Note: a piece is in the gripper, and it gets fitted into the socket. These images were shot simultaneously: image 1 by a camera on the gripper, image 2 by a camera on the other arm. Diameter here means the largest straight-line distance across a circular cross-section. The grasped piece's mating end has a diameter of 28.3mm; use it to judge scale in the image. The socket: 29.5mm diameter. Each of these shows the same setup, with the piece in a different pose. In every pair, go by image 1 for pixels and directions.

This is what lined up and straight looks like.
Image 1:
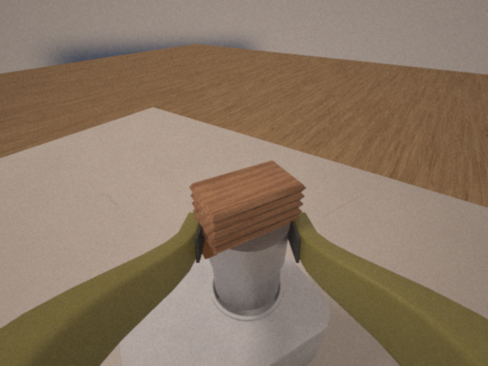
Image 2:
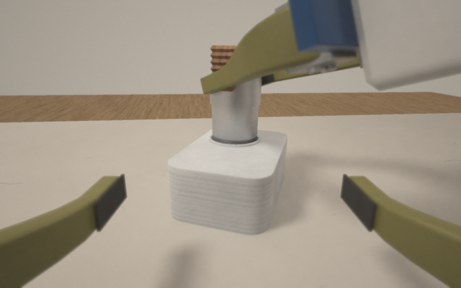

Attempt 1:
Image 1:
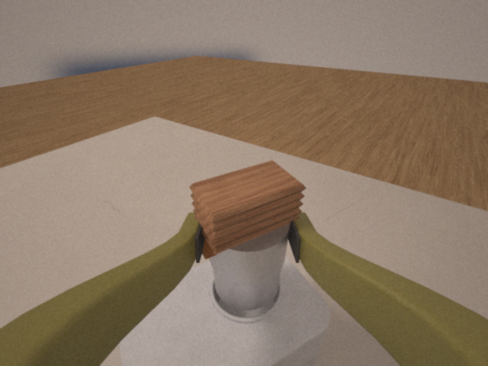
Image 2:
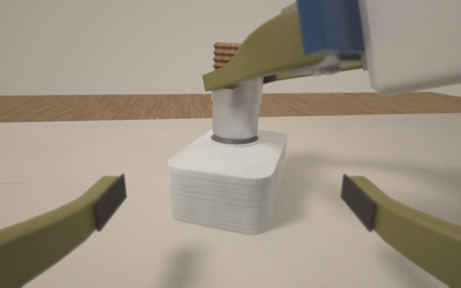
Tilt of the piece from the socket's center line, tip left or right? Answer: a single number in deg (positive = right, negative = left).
-1
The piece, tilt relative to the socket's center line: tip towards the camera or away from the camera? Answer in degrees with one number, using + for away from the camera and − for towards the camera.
2
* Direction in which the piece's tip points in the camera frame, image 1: [0.00, 0.82, 0.58]
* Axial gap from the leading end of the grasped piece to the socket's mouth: 2.7 mm

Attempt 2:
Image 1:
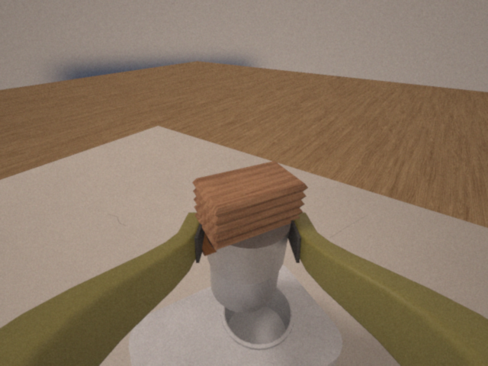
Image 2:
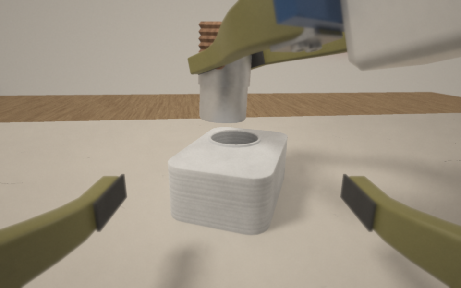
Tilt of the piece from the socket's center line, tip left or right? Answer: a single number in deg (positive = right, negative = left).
-2
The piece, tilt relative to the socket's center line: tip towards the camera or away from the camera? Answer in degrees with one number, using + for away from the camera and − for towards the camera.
0
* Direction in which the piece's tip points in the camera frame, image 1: [-0.05, 0.85, 0.53]
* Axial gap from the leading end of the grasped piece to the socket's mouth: 12.1 mm

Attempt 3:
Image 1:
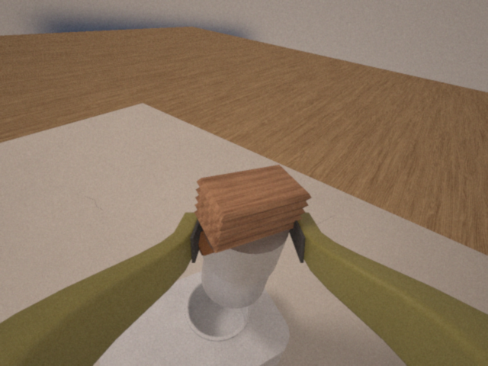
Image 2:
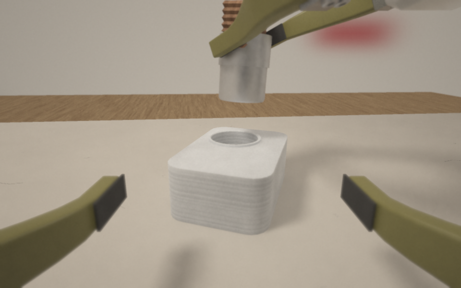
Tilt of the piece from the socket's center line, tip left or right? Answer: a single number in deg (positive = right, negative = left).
-4
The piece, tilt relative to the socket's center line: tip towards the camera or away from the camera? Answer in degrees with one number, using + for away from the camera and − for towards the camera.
-1
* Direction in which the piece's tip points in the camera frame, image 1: [-0.17, 0.79, 0.59]
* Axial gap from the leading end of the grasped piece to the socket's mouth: 22.6 mm

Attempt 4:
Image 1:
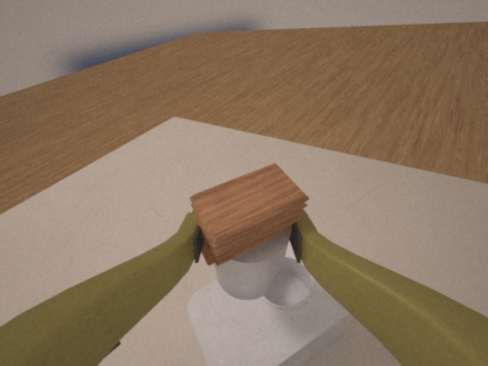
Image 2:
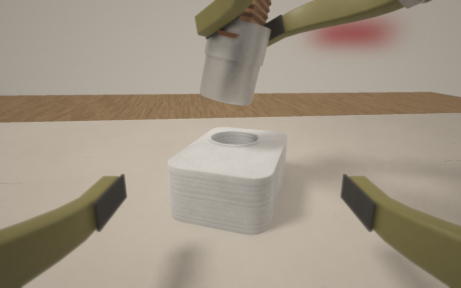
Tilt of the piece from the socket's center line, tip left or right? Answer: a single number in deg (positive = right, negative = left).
-8
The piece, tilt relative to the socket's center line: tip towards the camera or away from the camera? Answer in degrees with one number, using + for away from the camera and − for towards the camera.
8
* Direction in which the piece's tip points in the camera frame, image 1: [-0.01, 0.69, 0.72]
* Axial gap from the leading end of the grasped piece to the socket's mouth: 27.4 mm
